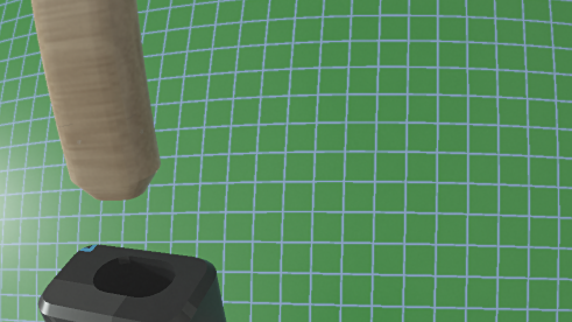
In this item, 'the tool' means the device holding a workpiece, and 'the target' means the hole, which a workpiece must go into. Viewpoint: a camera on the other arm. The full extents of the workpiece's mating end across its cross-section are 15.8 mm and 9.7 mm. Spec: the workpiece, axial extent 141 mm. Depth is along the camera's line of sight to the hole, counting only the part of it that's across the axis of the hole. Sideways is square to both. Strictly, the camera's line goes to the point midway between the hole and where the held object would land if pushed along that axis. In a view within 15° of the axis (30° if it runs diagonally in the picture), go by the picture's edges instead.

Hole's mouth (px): (133, 275)
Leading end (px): (120, 191)
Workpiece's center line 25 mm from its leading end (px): (89, 43)
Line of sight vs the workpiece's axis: 63.2°
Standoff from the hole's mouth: 0.018 m
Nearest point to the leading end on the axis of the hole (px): (109, 189)
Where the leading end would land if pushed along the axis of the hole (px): (143, 278)

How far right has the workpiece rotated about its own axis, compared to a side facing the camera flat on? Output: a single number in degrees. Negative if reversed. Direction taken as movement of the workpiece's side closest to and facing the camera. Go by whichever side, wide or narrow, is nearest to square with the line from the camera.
-30.5

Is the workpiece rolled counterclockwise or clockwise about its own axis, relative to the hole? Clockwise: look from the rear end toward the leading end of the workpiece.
Counterclockwise

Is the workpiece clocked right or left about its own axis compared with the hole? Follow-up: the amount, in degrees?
Right, 8.5°

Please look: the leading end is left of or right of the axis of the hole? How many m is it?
Right, 0.002 m

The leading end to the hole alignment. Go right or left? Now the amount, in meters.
Left, 0.002 m

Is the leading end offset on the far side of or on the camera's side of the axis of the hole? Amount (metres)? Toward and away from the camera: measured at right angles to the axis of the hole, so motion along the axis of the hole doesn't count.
Camera's side, 0.002 m

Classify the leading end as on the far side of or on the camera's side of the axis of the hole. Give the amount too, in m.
Camera's side, 0.002 m
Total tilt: 0.0°
